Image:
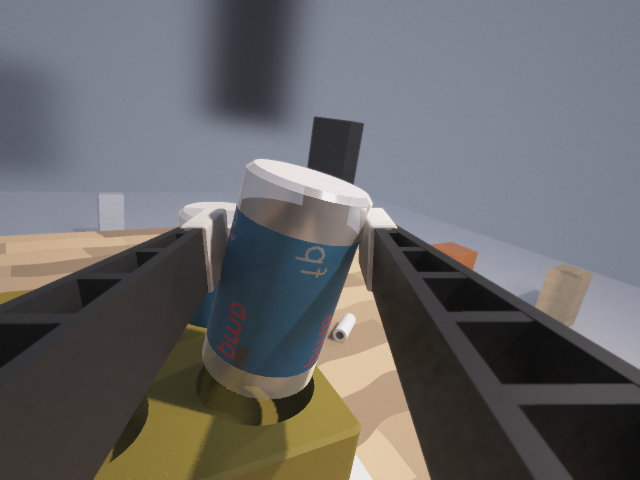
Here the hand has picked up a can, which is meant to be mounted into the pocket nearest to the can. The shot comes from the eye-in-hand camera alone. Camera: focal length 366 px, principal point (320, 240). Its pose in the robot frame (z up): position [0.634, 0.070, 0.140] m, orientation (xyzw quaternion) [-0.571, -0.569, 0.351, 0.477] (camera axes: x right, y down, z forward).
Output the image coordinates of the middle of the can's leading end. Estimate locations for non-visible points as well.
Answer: (257, 361)
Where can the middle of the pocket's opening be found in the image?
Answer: (257, 379)
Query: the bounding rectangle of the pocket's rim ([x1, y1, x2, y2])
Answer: [196, 345, 314, 425]
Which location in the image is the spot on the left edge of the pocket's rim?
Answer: (197, 376)
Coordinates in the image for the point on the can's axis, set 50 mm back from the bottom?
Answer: (294, 238)
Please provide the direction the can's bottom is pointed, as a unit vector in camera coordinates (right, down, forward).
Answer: [-0.29, 0.91, 0.29]
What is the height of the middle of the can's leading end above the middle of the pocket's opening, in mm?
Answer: 8.5 mm
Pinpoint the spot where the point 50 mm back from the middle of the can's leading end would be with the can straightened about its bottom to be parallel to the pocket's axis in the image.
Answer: (271, 233)
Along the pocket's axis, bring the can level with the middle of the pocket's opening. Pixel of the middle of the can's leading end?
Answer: (255, 380)
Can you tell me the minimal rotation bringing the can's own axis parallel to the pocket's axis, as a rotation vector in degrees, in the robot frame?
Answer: [9, -1, 0]
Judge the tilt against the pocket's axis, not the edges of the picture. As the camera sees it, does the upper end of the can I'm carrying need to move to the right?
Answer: No
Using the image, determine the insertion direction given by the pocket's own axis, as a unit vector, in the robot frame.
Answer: [0.00, 0.00, -1.00]
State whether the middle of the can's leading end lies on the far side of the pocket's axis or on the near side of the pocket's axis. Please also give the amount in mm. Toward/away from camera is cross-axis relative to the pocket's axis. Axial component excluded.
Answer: Near side, 0.3 mm
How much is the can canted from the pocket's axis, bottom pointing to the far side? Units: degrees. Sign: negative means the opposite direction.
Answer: 1
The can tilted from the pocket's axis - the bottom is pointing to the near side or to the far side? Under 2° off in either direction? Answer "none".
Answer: none
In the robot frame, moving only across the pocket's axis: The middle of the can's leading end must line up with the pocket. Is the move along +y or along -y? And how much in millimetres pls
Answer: +y, 0.5 mm
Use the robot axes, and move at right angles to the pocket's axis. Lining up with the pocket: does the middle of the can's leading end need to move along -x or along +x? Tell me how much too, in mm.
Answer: -x, 0.3 mm
